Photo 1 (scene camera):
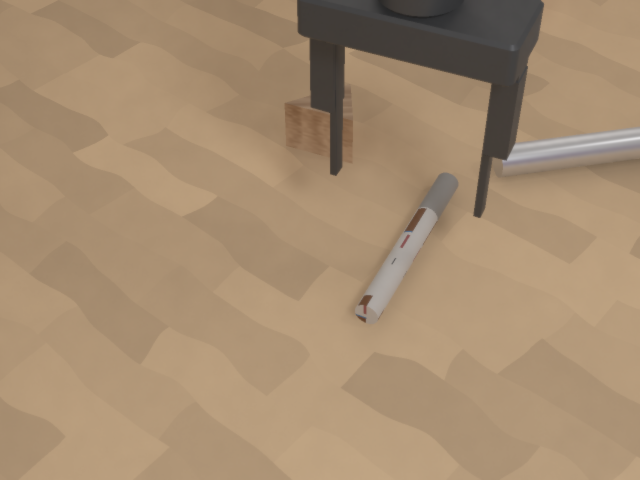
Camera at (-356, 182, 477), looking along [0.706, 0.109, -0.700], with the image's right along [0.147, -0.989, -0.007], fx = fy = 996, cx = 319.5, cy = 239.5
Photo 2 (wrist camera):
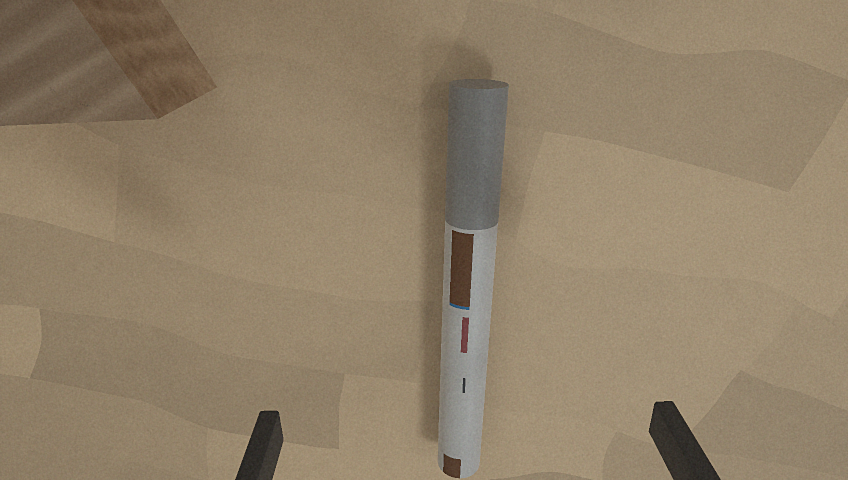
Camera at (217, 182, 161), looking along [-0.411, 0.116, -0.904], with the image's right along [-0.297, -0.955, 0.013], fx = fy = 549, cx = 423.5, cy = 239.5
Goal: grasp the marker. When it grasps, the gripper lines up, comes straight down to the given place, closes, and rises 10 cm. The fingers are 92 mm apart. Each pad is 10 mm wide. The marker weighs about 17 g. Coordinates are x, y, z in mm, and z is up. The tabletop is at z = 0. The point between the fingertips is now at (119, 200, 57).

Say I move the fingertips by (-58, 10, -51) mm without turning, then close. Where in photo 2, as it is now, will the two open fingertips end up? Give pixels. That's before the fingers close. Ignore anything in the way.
(348, 443) and (591, 437)

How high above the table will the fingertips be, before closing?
6 mm

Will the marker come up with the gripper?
Yes.
